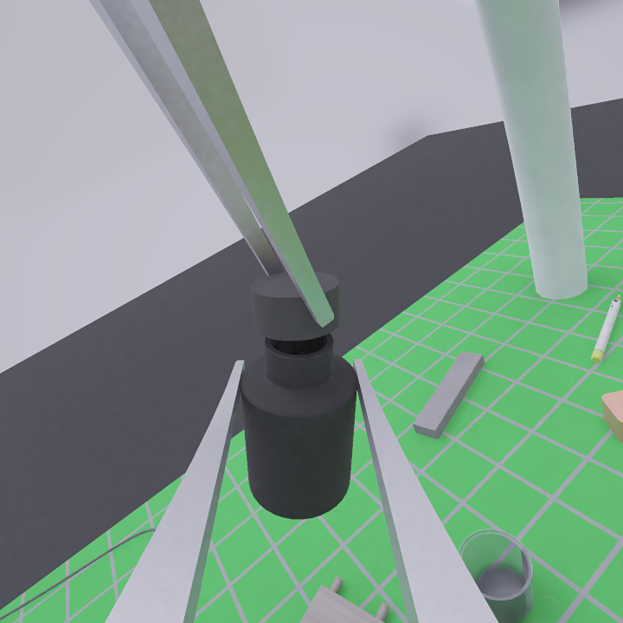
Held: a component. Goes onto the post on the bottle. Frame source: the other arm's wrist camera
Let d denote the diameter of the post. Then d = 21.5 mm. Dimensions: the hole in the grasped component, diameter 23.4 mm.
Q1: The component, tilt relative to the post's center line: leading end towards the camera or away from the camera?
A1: Towards
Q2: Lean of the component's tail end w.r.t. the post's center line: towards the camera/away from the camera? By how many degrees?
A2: Away, 7 degrees
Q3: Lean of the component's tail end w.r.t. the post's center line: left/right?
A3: Left
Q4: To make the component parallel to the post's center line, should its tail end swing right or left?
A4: Right
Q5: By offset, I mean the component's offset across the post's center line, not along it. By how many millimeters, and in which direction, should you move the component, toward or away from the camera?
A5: 2.1 mm toward the camera
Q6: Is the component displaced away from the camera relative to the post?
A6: Yes
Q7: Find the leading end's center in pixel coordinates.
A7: (297, 323)
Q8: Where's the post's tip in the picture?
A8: (298, 339)
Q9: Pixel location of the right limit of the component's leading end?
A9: (339, 320)
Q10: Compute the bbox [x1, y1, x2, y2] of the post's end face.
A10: [265, 322, 332, 357]
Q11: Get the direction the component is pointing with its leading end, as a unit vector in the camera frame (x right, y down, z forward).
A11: [0.05, 0.93, 0.36]
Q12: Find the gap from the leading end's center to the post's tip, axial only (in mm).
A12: 4.4 mm
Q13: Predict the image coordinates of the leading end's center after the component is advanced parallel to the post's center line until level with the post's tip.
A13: (297, 335)
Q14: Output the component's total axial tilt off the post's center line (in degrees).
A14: 7 degrees
